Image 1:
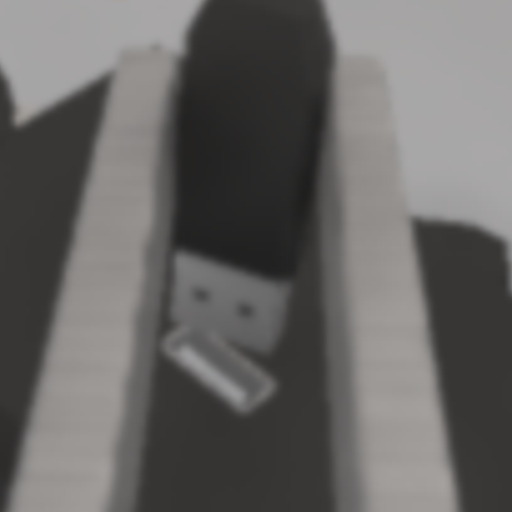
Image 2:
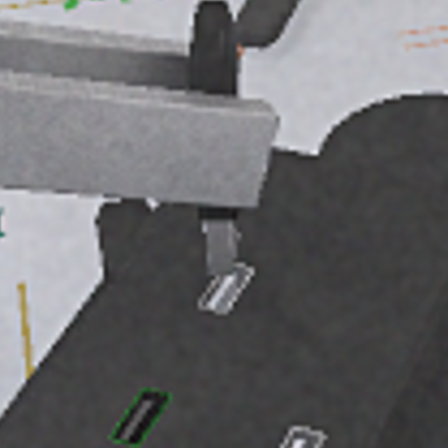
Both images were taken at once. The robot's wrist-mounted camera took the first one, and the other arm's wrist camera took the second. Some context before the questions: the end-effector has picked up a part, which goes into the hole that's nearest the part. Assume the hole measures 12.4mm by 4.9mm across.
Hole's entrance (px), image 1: [218, 365]
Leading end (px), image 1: [226, 325]
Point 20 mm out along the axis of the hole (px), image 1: [243, 246]
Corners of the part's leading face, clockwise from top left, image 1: [185, 295], [283, 329], [269, 356], [169, 321]
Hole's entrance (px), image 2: [226, 287]
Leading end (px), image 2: [223, 257]
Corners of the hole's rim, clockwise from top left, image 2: [228, 263], [252, 269], [224, 311], [200, 305]
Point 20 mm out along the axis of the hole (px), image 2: [217, 198]
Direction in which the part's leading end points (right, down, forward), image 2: [0.03, 0.75, 0.66]
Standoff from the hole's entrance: 7.0 mm
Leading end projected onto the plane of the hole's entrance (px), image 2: [226, 287]
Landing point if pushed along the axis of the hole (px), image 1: [217, 365]
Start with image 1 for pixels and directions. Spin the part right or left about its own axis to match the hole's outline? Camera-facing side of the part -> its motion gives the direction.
Left
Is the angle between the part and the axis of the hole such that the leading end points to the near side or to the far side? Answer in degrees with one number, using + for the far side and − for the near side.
-2.4
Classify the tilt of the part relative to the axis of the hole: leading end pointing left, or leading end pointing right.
Right
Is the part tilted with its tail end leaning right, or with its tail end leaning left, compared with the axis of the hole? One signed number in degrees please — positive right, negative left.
-3.5
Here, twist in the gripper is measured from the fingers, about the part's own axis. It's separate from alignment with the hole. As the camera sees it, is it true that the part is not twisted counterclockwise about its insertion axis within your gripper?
Yes
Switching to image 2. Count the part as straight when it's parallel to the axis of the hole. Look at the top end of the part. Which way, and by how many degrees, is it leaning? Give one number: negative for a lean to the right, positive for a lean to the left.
-2.0°
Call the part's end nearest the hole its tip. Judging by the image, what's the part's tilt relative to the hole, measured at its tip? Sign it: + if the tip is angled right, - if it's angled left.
-2.0°
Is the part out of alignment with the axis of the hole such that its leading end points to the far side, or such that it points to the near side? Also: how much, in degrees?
3.8 degrees to the near side
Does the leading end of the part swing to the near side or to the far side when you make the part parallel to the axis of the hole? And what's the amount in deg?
3.8 degrees to the far side
